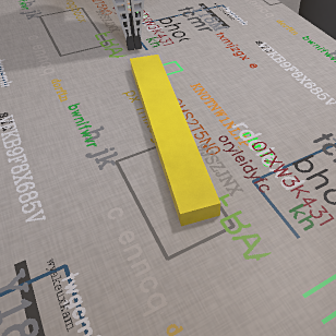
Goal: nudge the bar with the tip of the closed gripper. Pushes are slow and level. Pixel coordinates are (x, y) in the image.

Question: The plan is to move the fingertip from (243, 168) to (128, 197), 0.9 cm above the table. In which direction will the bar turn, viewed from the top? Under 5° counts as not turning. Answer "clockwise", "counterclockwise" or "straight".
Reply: clockwise
